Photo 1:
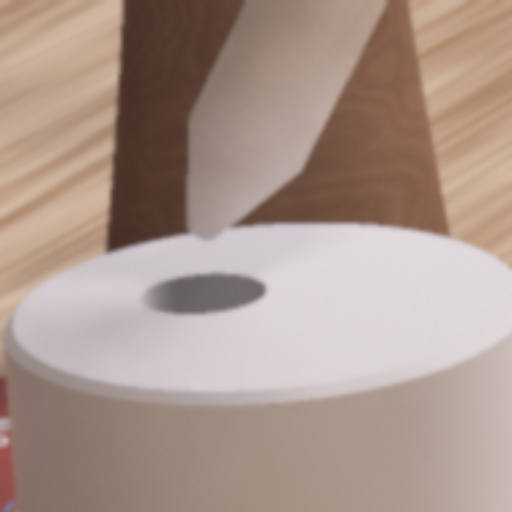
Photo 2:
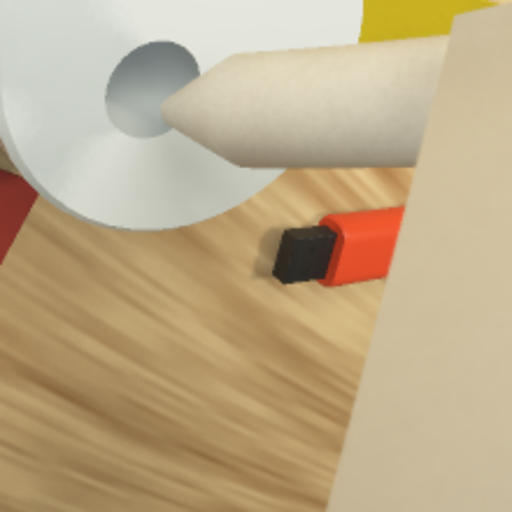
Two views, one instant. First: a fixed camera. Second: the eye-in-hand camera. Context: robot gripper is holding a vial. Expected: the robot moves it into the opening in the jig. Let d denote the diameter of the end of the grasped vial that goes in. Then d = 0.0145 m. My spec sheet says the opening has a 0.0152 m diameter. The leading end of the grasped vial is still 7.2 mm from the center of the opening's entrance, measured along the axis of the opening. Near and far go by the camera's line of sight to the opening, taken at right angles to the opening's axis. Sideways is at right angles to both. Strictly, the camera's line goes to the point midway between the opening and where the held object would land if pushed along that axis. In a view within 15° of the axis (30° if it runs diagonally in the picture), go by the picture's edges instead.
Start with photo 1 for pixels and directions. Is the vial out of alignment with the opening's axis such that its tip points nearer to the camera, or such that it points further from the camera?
Further

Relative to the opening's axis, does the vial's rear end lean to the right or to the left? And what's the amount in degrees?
27° right
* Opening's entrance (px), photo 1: (203, 293)
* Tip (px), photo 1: (201, 231)
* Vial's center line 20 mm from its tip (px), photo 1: (271, 91)
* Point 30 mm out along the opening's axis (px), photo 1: (188, 47)
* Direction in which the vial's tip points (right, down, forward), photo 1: [-0.33, 0.70, 0.63]
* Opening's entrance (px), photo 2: (153, 90)
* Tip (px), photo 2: (170, 111)
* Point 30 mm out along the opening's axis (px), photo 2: (279, 196)
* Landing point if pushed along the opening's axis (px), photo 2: (144, 88)
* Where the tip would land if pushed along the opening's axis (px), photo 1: (204, 289)
